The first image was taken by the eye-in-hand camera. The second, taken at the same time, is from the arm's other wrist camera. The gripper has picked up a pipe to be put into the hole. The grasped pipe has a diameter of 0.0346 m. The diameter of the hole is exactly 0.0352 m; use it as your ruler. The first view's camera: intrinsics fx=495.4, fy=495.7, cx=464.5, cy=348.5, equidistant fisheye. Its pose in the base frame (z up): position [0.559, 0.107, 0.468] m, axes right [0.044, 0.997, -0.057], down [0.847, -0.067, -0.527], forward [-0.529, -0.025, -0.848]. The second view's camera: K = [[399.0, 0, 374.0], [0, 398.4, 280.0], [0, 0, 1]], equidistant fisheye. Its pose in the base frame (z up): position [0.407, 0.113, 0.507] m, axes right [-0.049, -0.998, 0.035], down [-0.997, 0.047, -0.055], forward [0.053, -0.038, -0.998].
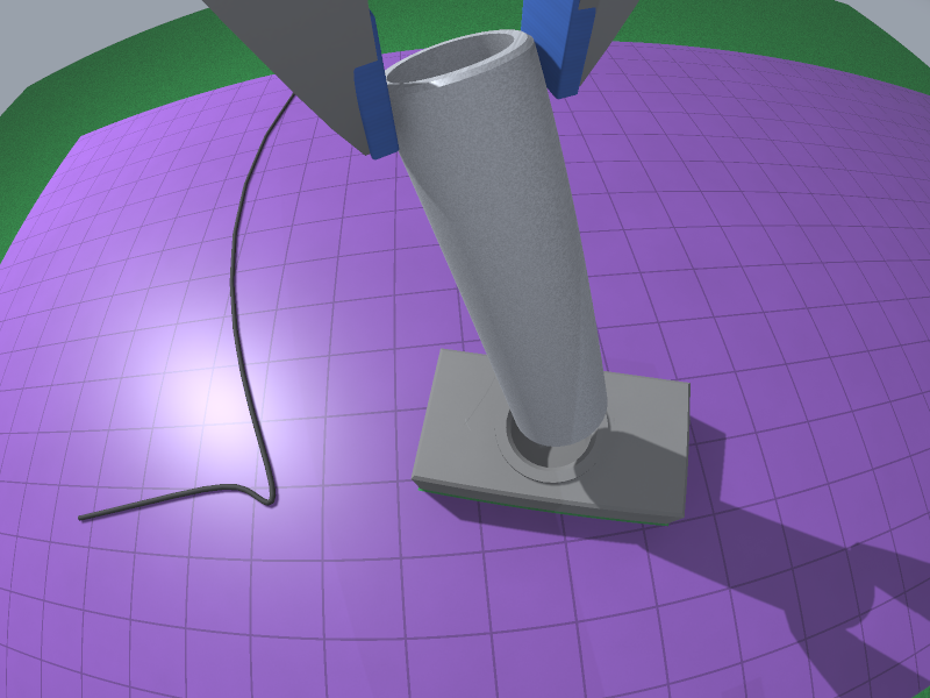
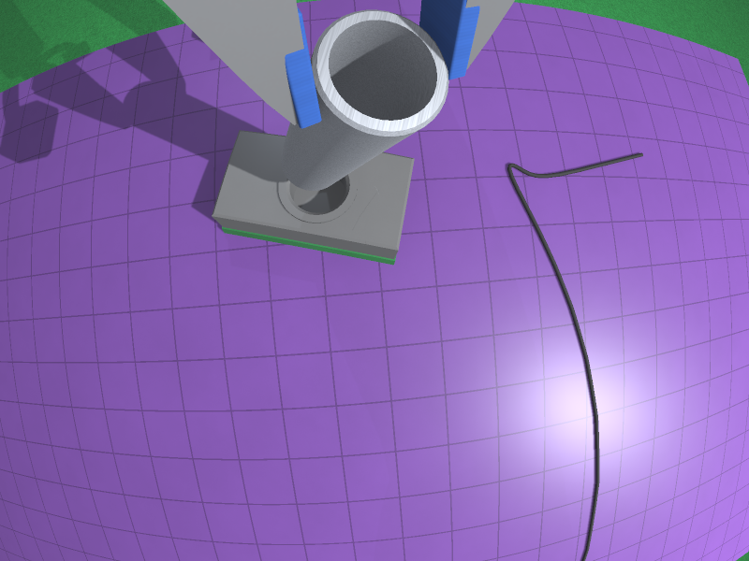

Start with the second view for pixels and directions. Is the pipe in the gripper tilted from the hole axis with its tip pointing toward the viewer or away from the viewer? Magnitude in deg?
Away, 18 deg
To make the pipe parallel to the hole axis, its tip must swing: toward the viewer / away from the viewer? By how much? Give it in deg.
Toward, 18 deg
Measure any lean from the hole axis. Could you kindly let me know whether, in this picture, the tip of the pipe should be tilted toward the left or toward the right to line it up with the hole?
The tip should be tilted toward the right.
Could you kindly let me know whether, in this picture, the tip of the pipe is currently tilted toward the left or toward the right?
The tip is tilted toward the left.
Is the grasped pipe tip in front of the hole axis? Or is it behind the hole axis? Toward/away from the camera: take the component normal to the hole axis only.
Behind
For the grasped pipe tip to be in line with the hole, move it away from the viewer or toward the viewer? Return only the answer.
Toward
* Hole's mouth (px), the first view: x=552, y=426
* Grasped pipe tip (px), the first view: x=560, y=404
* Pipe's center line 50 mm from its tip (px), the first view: x=532, y=308
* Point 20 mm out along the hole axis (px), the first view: x=556, y=411
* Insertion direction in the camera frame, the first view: [0.08, 0.43, 0.90]
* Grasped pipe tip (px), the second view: x=313, y=159
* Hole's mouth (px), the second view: x=317, y=184
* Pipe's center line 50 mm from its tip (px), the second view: x=329, y=137
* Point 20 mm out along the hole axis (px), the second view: x=314, y=170
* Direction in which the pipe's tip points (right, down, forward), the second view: [-0.28, -0.11, 0.95]
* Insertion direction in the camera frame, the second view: [-0.05, 0.16, 0.99]
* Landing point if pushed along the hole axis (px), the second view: x=317, y=182
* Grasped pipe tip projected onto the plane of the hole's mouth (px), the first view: x=552, y=429
